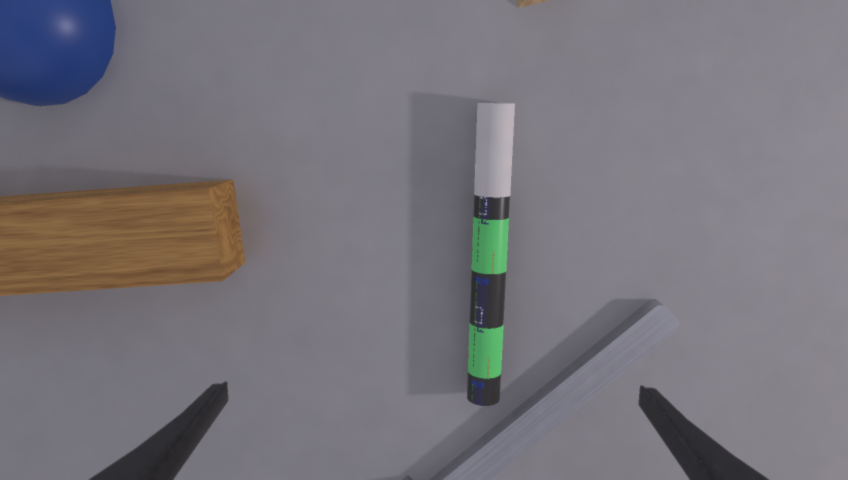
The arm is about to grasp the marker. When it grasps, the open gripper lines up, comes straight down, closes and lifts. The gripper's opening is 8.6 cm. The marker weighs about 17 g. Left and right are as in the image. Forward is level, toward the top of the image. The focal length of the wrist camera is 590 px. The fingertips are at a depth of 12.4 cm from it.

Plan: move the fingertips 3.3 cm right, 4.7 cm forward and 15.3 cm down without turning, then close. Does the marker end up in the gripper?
Yes.

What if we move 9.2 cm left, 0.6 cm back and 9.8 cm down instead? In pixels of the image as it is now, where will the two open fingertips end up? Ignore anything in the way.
(74, 282) and (302, 284)

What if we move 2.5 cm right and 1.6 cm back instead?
(347, 460) and (748, 464)

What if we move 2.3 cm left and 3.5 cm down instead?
(188, 329) and (509, 332)
